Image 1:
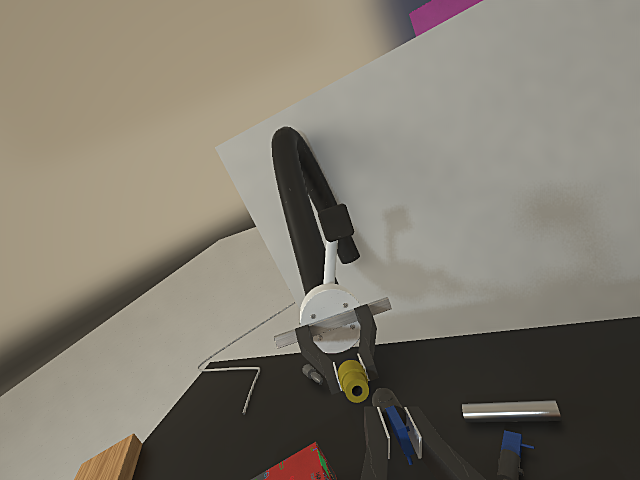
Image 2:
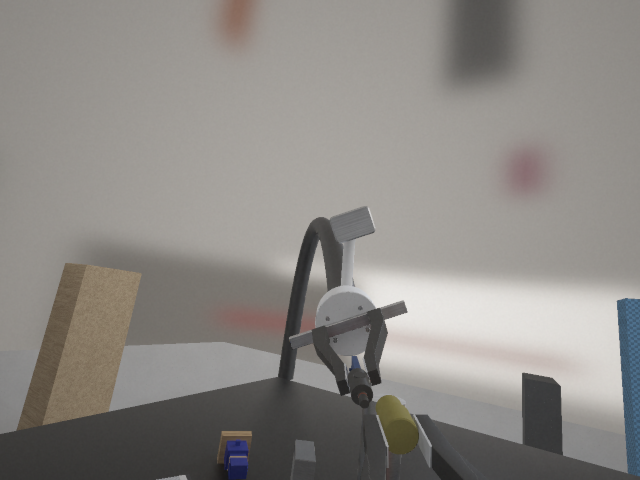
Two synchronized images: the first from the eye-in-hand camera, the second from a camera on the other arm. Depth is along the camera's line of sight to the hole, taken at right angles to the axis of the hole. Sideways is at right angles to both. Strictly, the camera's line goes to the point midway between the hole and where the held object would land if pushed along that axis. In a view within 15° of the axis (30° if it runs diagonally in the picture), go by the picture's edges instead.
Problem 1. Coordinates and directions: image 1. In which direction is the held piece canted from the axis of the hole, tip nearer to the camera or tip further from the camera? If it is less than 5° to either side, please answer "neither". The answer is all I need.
neither
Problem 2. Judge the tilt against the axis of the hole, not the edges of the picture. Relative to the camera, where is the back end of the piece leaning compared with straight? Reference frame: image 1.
Toward the camera
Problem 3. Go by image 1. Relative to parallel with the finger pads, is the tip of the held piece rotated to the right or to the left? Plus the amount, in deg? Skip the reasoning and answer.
1.7° left
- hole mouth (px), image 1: (357, 391)
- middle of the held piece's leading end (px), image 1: (379, 392)
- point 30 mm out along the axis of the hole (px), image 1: (368, 422)
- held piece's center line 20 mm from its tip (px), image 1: (389, 410)
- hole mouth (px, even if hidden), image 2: (388, 407)
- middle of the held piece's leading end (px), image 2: (364, 404)
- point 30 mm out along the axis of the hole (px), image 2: (377, 381)
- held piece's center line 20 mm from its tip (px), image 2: (359, 384)
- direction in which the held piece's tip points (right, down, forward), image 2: [0.02, 0.08, -1.00]
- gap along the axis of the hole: 6.6 mm
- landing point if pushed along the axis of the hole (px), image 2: (366, 410)
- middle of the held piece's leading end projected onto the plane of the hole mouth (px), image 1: (377, 386)
